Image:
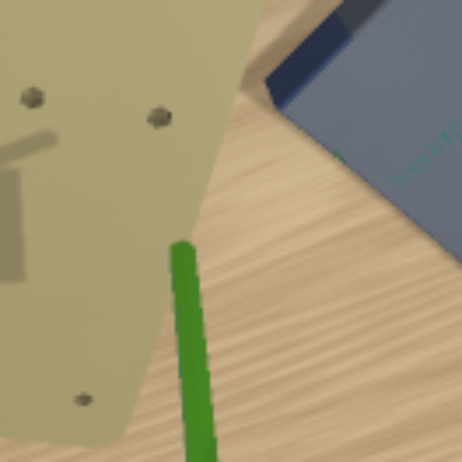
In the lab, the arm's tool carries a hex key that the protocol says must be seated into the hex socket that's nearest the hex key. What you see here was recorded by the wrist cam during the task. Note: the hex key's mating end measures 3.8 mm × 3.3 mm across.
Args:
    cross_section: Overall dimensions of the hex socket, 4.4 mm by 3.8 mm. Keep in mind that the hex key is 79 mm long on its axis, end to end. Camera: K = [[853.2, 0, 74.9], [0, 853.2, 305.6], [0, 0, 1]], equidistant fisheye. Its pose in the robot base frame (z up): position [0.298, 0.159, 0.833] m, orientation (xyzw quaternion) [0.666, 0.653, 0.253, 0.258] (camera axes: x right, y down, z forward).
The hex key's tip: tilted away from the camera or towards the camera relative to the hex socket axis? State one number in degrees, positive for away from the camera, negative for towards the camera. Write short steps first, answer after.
If it were straight, the hex key would be seen about 39° from end-on
It's seen about 45° from end-on
Its back end leans 45 - 39 = 6° away from the camera, so its tip points towards the camera
Answer: -6
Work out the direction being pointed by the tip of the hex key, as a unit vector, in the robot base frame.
[-0.11, 0.01, -0.99]
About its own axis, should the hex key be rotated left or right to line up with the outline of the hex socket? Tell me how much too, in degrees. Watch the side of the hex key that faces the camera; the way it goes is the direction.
Hard to tell from this view: somewhere between 17° left and 25° right. I'd look again from closer, or from another side.
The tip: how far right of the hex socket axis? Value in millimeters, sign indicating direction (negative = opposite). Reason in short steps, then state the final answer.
Tip at [181, 248], hex socket at [159, 117]
Gap along the axis ≈ 35.0 mm
Pushed straight in, it lands at [160, 117]
Its miss has a component of 1.0 px right
Scale that way ≈ 6.01 px/mm
Offset = 1.0 / 6.01 = 0.2 mm
Answer: 0.2
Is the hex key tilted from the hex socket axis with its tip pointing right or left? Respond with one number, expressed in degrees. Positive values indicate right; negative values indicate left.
2
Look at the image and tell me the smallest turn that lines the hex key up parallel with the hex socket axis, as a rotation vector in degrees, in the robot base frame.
[-1, -6, 0]
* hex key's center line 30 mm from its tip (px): [200, 440]
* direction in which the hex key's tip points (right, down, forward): [0.01, -0.75, 0.66]
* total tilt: 6°
